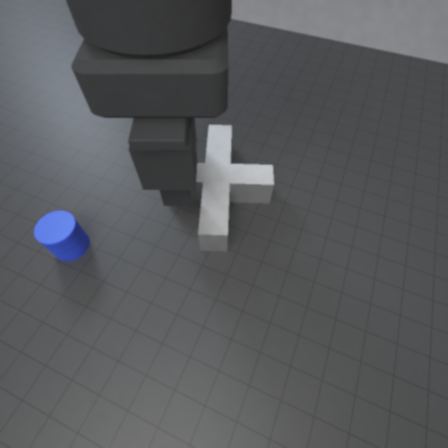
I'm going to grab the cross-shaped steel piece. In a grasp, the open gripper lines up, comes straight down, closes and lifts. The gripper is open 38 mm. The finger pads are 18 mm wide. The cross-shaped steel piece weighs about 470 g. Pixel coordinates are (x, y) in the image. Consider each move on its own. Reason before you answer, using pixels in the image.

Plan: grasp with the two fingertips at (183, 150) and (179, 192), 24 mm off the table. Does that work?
Way in: clear.
Between the pads: nothing. They close 2 mm short of it.
Answer: No.

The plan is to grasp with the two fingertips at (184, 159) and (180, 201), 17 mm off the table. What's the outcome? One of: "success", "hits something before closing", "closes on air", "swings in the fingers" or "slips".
Way in: clear.
The fingers overlap it by 4 mm from their tips.
Width at the pads: 17 mm
Once gripped, the pads press on it head-on.
Weight: about 470 g
Center of mass: (217, 182), 24 mm horizontally from the middle of where it's gripped
The pads can hold that.
Answer: success

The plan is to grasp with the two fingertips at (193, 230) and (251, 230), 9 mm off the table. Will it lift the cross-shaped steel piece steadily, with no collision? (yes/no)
Way in: clear.
The fingers overlap it by 12 mm from their tips.
Width at the pads: 17 mm
Once gripped, the pads press on it head-on.
Weight: about 470 g
Center of mass: (217, 182), 39 mm horizontally from the middle of where it's gripped
The pads can hold that.
Answer: yes
